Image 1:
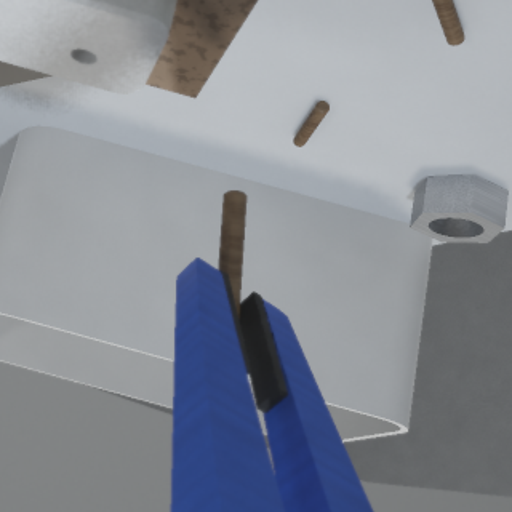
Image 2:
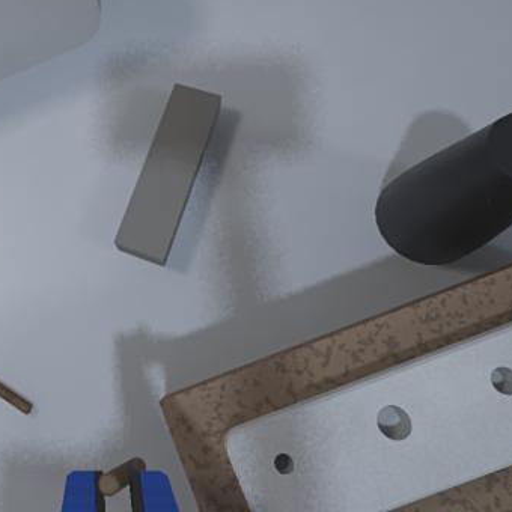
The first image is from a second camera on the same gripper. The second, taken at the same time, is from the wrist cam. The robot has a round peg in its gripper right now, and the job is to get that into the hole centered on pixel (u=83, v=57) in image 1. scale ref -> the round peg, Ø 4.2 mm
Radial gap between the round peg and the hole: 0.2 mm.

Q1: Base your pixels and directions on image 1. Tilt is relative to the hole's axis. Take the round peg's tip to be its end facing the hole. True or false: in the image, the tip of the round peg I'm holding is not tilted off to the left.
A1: False
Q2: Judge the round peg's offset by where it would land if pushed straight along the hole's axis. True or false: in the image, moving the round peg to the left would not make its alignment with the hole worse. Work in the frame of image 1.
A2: True
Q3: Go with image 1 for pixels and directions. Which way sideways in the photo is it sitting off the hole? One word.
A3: right
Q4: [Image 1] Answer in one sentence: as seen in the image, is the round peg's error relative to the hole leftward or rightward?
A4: Its error is rightward.
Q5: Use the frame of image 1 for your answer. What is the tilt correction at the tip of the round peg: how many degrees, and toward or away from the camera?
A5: 4° away from the camera
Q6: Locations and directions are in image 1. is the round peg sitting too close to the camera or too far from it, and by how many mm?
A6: too far from the camera, 16.4 mm
